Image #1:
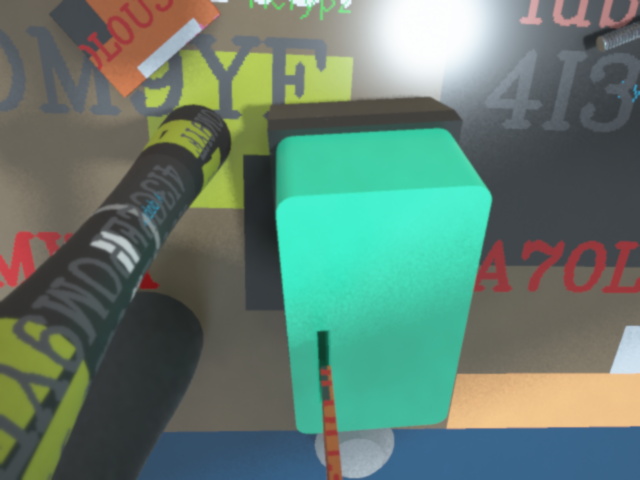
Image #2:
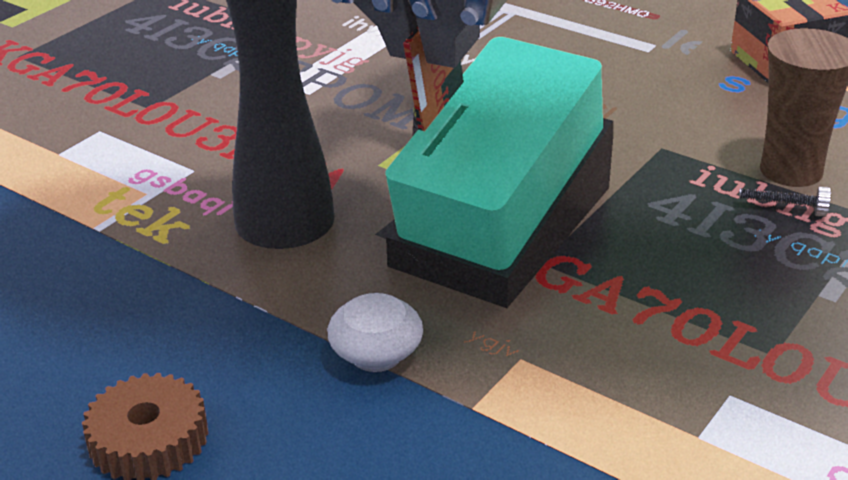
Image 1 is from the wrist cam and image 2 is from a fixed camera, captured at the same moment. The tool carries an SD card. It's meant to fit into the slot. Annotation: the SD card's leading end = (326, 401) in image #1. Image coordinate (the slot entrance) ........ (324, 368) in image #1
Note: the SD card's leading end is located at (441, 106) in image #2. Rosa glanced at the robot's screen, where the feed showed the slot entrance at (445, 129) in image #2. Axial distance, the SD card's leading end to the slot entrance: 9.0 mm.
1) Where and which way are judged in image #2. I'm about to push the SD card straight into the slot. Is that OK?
Yes. It's lined up and straight, so push it straight in.
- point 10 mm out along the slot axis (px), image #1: (327, 406)
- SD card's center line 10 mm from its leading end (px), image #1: (330, 444)
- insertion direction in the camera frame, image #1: [-0.07, -0.59, 0.81]
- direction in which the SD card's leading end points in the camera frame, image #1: [-0.06, -0.59, 0.81]
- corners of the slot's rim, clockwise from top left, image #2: (461, 103), (468, 105), (428, 155), (421, 153)
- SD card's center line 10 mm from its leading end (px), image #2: (437, 79)
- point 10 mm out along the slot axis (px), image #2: (441, 103)
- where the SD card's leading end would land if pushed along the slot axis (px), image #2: (445, 128)
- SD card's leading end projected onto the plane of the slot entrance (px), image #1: (323, 368)
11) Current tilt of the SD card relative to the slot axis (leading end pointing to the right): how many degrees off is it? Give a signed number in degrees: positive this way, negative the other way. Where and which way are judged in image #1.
0
